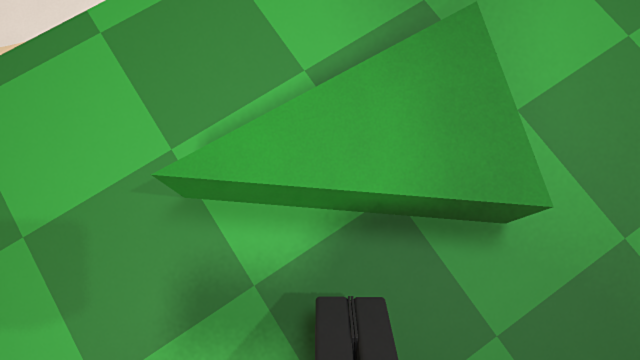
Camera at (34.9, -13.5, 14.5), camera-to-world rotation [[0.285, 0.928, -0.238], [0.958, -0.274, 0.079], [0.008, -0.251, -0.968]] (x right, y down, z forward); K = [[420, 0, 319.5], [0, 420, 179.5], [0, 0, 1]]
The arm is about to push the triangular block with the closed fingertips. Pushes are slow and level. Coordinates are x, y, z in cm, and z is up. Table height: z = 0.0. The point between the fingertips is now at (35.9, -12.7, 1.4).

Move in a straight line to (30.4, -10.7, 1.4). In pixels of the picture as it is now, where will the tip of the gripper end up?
(356, 130)

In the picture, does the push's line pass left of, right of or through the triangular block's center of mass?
Left of it

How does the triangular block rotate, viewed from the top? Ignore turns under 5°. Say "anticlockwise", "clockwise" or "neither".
clockwise

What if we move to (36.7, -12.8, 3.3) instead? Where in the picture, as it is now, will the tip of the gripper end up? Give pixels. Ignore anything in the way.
(362, 351)

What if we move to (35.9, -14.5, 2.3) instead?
(292, 336)

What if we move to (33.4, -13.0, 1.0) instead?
(317, 238)
